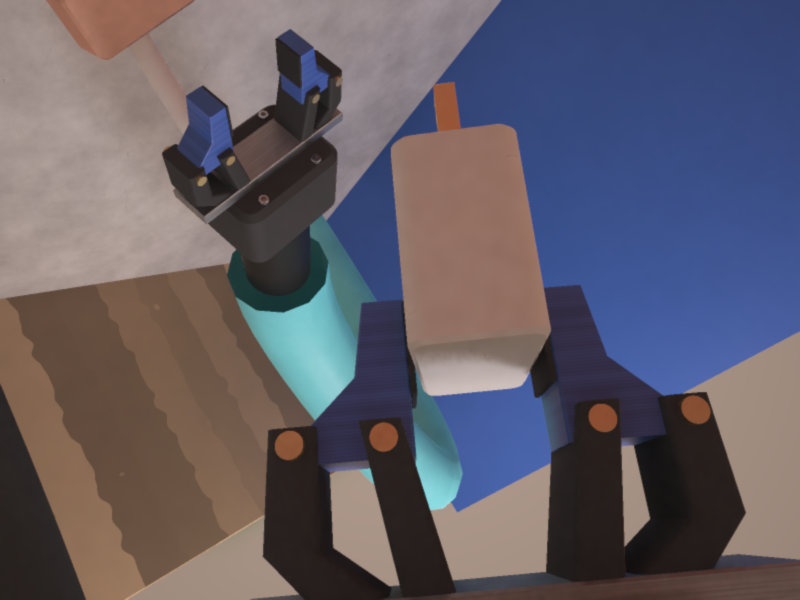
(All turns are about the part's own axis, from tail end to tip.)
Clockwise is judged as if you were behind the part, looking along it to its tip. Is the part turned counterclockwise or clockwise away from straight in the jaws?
counterclockwise
